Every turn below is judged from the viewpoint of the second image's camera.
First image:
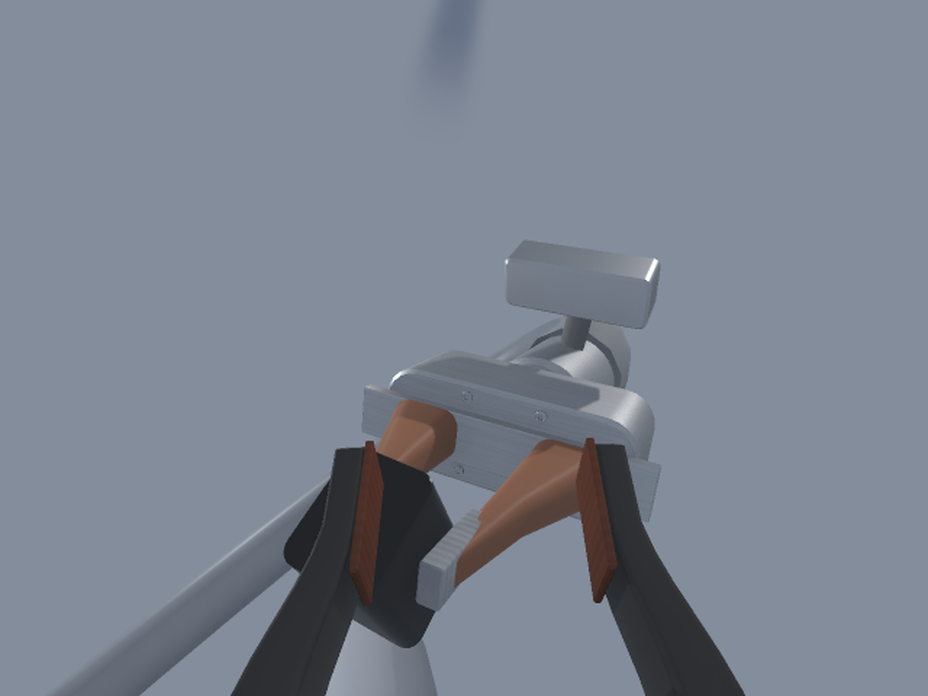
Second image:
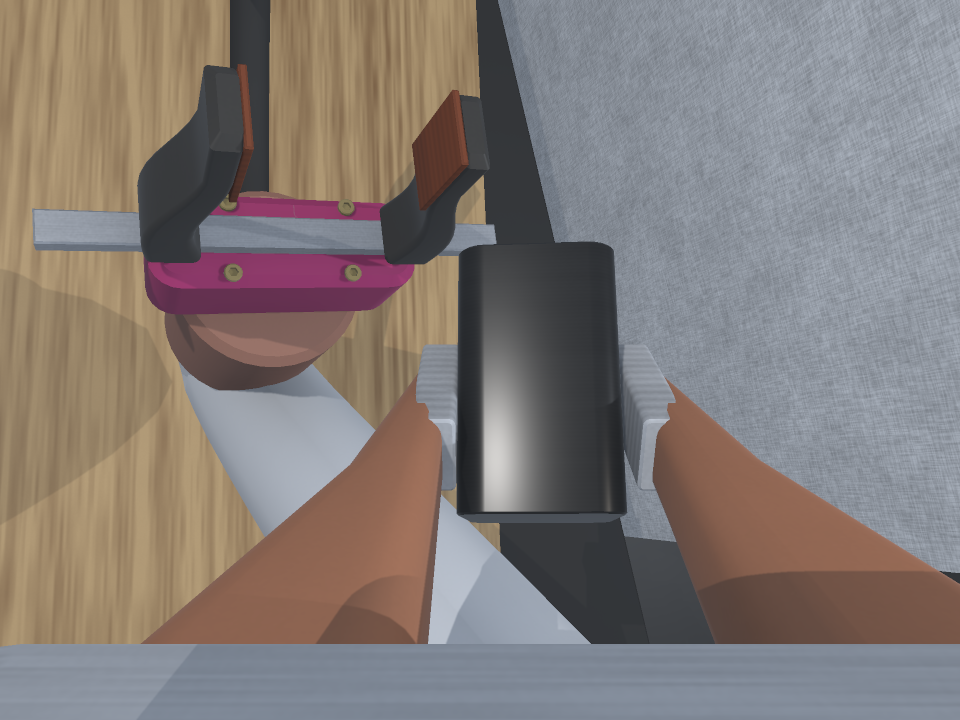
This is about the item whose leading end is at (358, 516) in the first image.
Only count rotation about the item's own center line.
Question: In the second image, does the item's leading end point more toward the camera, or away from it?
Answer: away

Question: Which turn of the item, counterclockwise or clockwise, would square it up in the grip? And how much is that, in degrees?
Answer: 4 degrees clockwise

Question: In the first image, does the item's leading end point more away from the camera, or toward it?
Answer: toward
